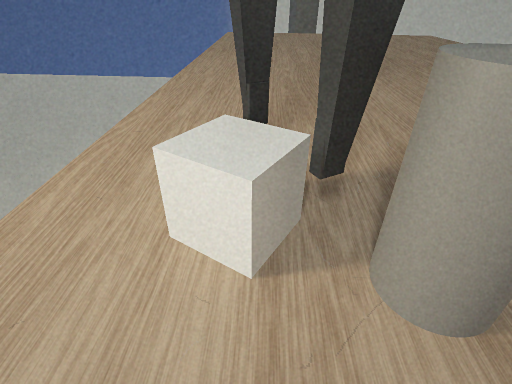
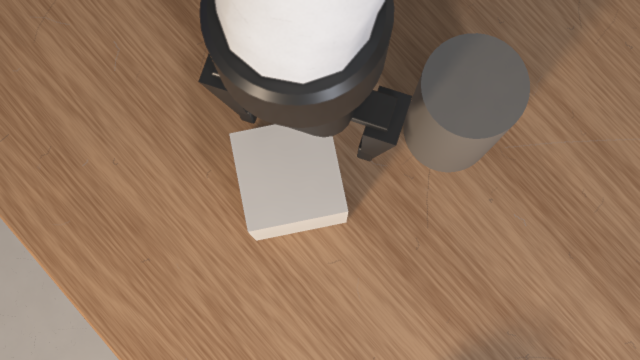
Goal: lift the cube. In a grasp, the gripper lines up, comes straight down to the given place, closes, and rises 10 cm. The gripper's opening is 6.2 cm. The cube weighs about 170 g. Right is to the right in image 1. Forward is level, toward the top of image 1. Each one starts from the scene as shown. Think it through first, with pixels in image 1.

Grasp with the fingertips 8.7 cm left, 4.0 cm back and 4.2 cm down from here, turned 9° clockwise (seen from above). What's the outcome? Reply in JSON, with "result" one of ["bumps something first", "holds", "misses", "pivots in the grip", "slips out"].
Open fingertips: [120, 214] and [114, 297]
Their height above the table: 0.9 cm
Way in: clear.
Between the pads: nothing. They close 2.0 cm to the side of it.
Answer: {"result": "misses"}

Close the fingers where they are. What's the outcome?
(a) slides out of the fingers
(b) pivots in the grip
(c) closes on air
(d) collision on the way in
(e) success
Open fingertips: [258, 125] and [320, 168]
Their height above the table: 5.1 cm
Way in: clear.
The fingers overlap it by 0.6 cm from their tips.
They meet a corner or a slope.
That's too steep for friction to hold.
Answer: a
